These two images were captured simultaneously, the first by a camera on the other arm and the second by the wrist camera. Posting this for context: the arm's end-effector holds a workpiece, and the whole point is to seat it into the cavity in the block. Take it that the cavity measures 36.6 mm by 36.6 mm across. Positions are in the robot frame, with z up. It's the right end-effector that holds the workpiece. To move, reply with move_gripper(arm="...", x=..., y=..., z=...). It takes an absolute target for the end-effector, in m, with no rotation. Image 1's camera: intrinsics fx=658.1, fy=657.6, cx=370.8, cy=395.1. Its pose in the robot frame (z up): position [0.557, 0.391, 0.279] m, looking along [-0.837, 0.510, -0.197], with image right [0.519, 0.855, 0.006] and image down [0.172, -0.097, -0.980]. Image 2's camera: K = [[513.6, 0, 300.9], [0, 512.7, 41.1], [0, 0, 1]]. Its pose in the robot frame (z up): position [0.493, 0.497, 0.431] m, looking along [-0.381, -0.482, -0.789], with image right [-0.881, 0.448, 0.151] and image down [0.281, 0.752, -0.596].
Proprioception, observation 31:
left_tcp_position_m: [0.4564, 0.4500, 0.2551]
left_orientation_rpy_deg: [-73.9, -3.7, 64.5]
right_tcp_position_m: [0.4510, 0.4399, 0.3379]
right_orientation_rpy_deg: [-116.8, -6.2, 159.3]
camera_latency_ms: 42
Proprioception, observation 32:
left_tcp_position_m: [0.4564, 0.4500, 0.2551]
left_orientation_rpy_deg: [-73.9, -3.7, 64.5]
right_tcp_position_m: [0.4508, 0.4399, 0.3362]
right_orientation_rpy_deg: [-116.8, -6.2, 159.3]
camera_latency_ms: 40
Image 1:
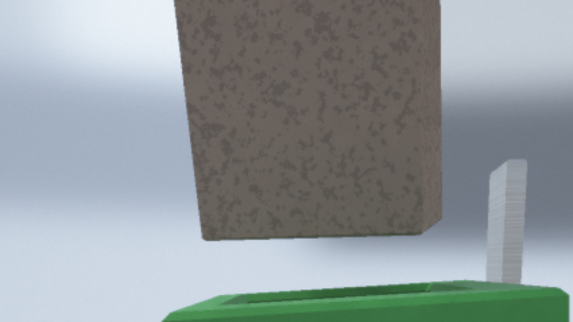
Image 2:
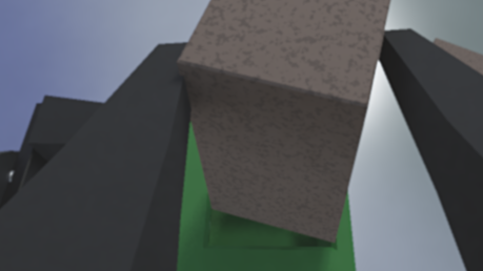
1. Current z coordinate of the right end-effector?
0.3362
